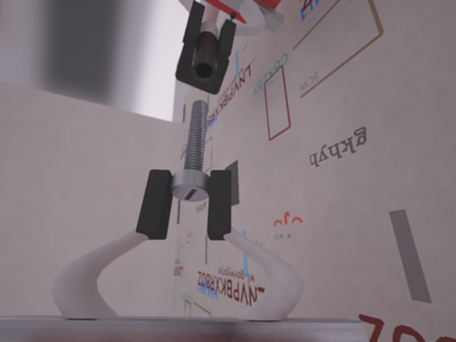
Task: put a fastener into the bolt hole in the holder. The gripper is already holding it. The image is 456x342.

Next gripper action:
It's lined up and straight, so push it straight in.
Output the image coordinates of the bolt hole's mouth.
(203, 71)
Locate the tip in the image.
(200, 105)
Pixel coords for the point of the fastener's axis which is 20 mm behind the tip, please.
(196, 135)
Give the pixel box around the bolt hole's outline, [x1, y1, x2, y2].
[195, 63, 212, 78]
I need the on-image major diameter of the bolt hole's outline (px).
17
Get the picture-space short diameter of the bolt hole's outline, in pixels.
15
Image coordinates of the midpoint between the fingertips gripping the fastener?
(192, 176)
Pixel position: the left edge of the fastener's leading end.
(192, 104)
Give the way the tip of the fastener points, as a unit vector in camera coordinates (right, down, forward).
[0.01, -0.85, 0.53]
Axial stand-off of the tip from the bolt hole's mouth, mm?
28.0 mm
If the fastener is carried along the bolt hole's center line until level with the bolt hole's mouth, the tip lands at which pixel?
(203, 71)
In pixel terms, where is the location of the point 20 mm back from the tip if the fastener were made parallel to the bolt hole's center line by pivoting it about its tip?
(196, 135)
